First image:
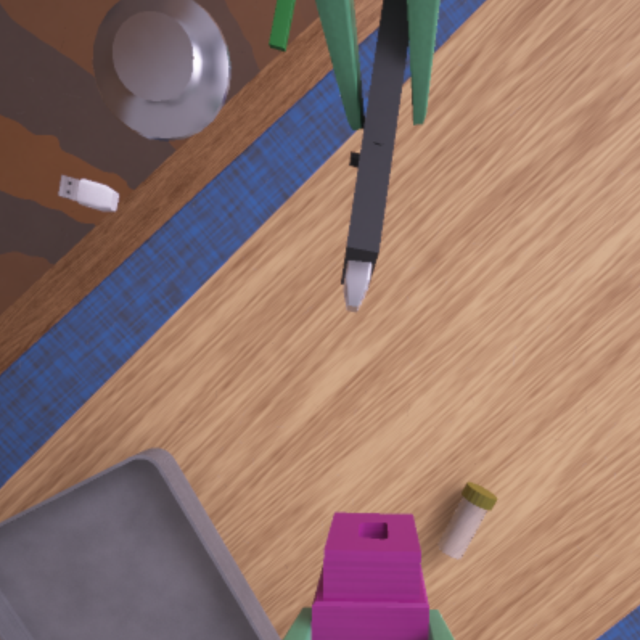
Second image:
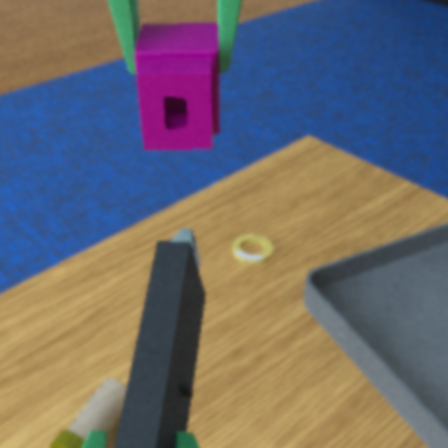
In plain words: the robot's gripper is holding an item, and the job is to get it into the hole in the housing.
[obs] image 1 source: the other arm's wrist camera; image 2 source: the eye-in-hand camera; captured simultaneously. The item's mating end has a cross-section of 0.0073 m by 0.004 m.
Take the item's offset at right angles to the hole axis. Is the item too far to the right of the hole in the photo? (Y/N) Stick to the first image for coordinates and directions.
N
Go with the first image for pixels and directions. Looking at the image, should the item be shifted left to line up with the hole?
No
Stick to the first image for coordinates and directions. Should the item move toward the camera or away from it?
toward
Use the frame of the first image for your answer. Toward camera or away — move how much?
1.6 mm toward the camera.
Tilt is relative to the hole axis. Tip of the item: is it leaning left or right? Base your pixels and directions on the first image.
Left.
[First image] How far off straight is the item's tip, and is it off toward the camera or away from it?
14°, toward the camera
